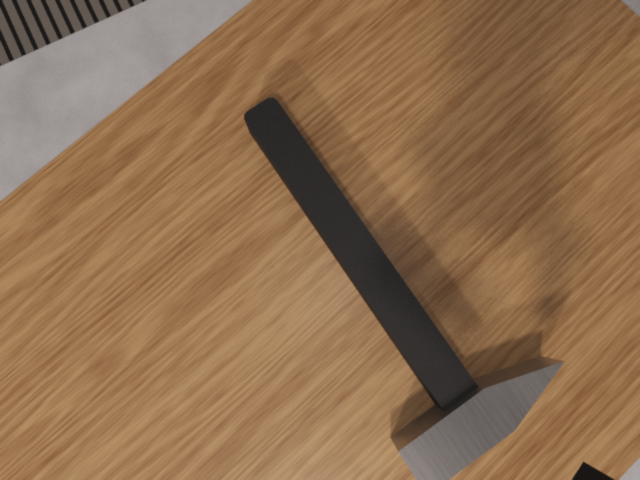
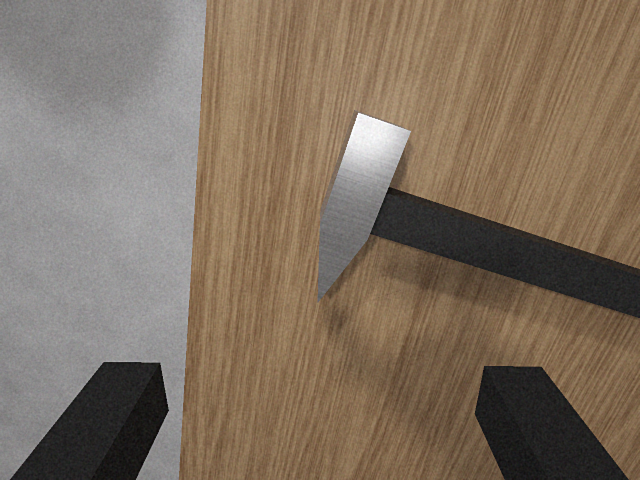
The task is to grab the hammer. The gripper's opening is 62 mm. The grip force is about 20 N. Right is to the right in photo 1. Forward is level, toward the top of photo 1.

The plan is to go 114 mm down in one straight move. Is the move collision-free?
Yes.
